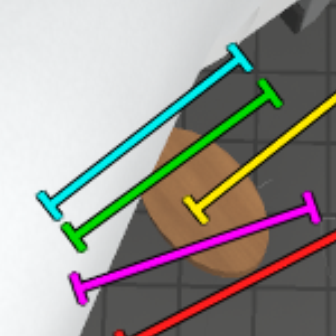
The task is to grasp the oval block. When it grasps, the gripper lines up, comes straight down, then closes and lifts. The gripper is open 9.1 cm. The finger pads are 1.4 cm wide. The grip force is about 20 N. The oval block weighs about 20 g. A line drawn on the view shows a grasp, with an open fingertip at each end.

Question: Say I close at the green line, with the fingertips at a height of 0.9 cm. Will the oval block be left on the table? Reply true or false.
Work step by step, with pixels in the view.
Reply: Open fingertips: (74, 237) and (270, 93)
Way in: clear.
The fingers overlap it by 1.0 cm from their tips.
Width at the pads: 3.3 cm
Once gripped, the pads press on it about 15° from head-on.
Weight: about 20 g
Center of mass: (201, 203), 1.8 cm horizontally from the middle of where it's gripped
The pads can hold that.
Answer: false
